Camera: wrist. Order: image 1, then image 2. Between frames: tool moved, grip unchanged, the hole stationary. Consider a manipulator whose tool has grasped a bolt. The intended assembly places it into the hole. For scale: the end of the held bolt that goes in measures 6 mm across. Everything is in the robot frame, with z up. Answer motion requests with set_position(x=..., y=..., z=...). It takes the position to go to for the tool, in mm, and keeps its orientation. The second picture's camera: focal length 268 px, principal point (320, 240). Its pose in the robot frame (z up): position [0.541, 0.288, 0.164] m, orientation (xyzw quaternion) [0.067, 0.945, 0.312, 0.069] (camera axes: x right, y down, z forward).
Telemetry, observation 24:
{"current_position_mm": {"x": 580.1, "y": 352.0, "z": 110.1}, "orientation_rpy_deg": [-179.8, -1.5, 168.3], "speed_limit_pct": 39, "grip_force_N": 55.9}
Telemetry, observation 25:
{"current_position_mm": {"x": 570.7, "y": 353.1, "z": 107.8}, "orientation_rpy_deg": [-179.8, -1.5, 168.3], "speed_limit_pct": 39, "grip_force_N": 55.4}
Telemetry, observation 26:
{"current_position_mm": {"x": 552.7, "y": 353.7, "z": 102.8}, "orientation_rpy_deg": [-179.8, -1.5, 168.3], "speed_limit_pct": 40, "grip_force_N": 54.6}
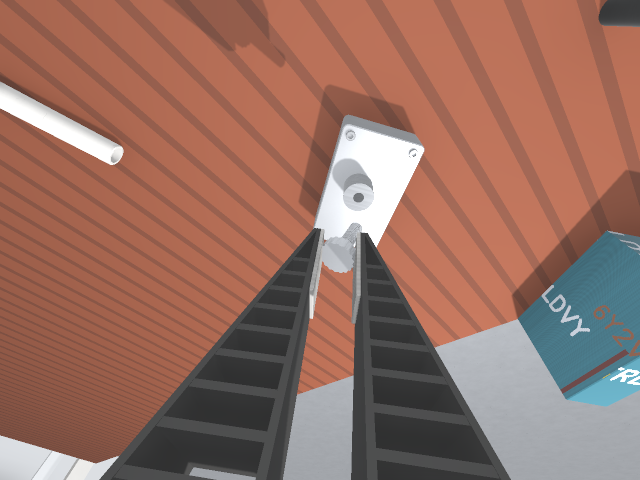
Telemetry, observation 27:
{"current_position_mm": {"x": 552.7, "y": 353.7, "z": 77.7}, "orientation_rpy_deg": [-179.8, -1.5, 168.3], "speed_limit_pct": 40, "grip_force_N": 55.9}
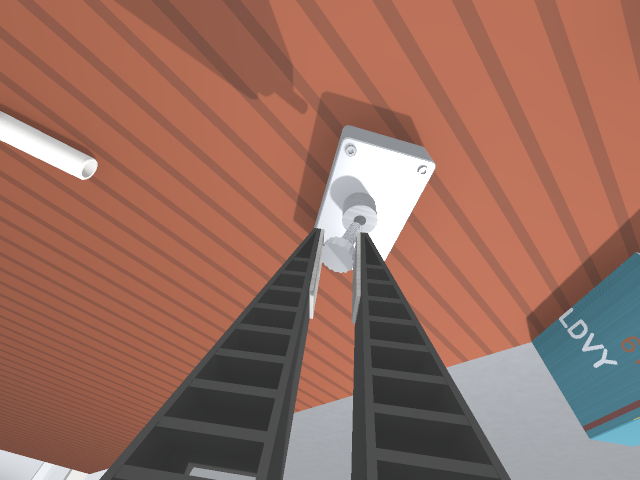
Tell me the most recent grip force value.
55.9 N
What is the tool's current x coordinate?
552.7
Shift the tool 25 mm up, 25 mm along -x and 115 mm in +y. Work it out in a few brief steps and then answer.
Now at {"x": 552.7, "y": 353.7, "z": 77.7}
Move by {"x": -25.0, "y": 115.0, "z": 25.0}
x: 552.7 - 25.0 = 527.7
y: 353.7 + 115.0 = 468.7
z: 77.7 + 25.0 = 102.7
Final answer: set_position(x=527.7, y=468.7, z=102.7)
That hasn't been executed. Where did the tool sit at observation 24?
{"x": 580.1, "y": 352.0, "z": 110.1}
